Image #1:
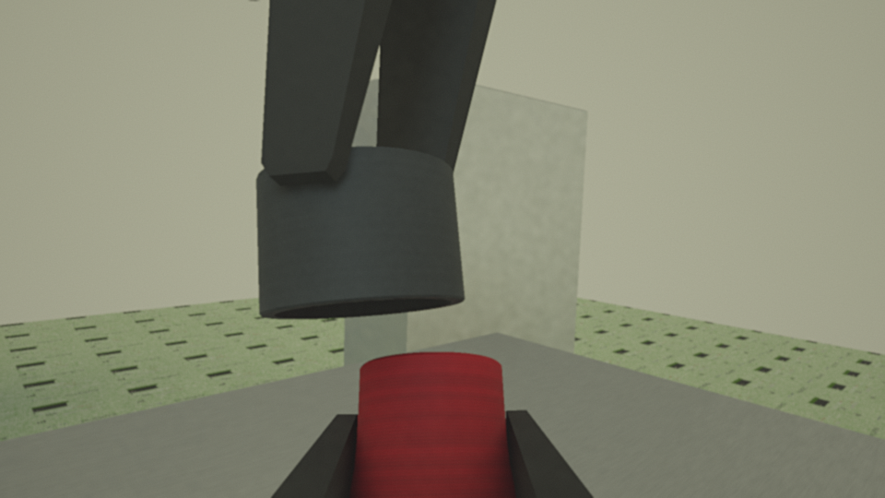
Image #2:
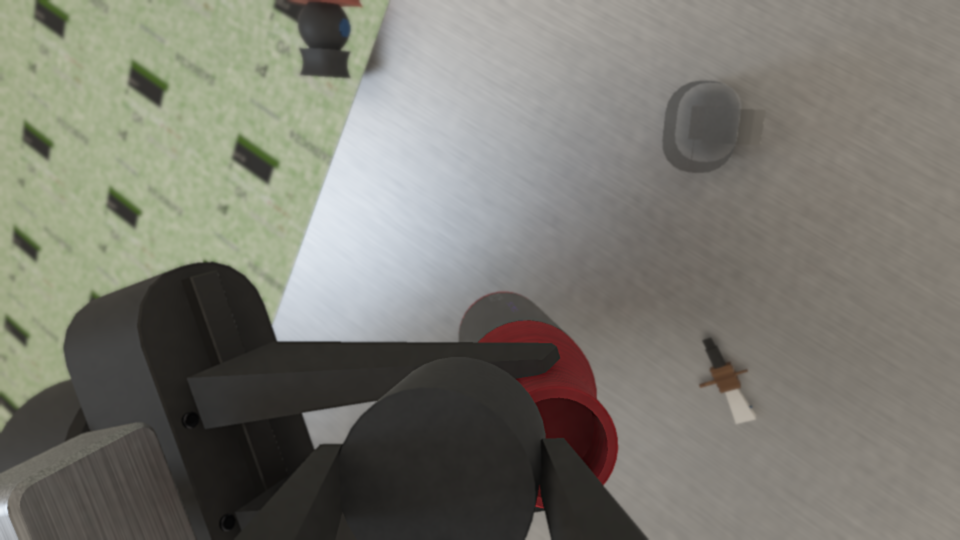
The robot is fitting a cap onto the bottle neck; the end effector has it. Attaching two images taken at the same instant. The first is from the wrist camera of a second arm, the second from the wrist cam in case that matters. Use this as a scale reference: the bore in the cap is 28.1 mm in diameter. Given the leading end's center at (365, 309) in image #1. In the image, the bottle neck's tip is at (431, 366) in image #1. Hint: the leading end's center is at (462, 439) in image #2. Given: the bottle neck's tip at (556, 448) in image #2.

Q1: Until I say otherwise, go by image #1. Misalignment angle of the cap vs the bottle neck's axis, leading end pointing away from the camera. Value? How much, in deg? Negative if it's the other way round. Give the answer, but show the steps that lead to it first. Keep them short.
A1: Leading end at (365, 309)
20 mm back along its center line: (358, 190)
If it were straight, that would be at (369, 200)
The difference has a component of 12.7 px towards the camera
At about 2.88 px/mm, that's 12.7 / 2.88 = 4.4 mm
Its back end leans asin(4.4 / 20) = 13° that way, so its leading end points away from the camera
So: 13

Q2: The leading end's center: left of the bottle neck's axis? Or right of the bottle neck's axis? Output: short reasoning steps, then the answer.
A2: Leading end at (365, 309), bottle neck at (431, 366)
Gap along the axis ≈ 6.0 mm
Pushed straight on, it lands at (363, 346)
Its miss has a component of 66.9 px left
Scale that way ≈ 5.85 px/mm
Offset = 66.9 / 5.85 = 11.4 mm
So: left

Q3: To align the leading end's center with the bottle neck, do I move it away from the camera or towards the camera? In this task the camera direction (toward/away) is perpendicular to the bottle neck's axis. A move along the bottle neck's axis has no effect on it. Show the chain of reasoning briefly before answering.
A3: Image #1: leading end at (365, 309), bottle neck at (431, 366)
Image #2: leading end at (462, 439), bottle neck at (556, 448)
Let g be the gap along the axis, d the offset away from image #1's camera, and s the offset to the right in image #1
s ≈ -11.4 mm
In image #1 it looks 9.2 mm out along the axis: 0.98 g - 0.19 d - 0.01 s = 9.2
In image #2 it looks -15.6 mm across the axis (right is positive): 1.0 d - 0.06 s = -15.6
Solving: g = 6.1 mm, d = -16.3 mm
So: away

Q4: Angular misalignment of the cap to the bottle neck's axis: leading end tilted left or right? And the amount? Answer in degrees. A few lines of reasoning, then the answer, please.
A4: Leading end at (365, 309)
20 mm back along its center line: (358, 190)
If it were straight, that would be at (369, 200)
The difference has a component of 9.5 px left
At about 5.87 px/mm, that's 9.5 / 5.87 = 1.6 mm
Its back end leans asin(1.6 / 20) = 5° that way, so its leading end points right
So: right, 5°
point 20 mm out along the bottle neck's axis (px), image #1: (429, 266)
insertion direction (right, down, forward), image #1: [0.02, 0.92, -0.40]
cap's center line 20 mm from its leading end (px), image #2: (435, 484)
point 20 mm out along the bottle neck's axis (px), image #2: (577, 493)
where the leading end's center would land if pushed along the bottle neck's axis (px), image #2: (461, 428)

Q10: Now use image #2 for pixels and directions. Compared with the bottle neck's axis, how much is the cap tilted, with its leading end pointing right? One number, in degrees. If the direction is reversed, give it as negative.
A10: 13

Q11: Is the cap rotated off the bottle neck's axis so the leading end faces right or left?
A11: right
